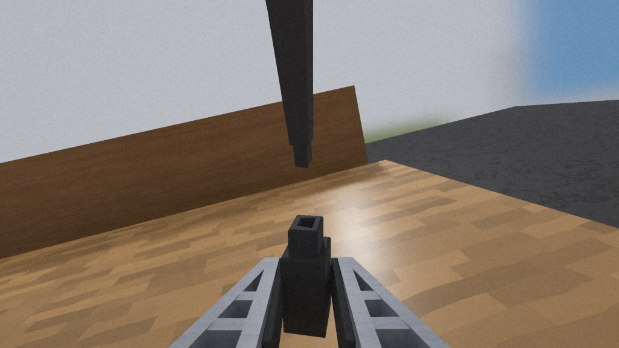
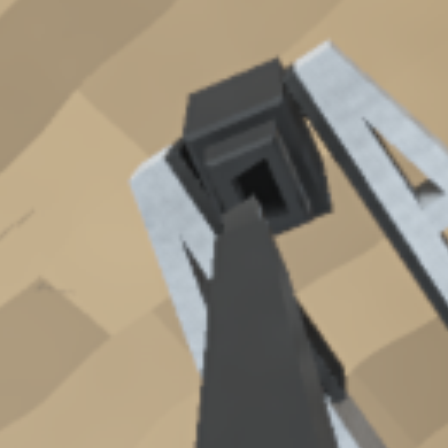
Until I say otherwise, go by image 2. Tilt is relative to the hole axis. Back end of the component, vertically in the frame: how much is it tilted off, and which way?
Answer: 8°, down
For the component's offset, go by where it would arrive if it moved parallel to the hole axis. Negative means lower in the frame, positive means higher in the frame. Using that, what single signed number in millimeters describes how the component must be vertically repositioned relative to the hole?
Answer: -0.8 mm
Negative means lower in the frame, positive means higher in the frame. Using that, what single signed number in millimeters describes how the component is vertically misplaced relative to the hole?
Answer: +0.8 mm
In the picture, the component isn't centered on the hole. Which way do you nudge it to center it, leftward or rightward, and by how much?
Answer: Rightward, 0.8 mm
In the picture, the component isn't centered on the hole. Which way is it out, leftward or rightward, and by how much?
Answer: Leftward, 0.8 mm
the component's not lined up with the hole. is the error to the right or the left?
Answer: to the left
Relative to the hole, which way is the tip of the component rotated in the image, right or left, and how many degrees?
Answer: Left, 2 degrees
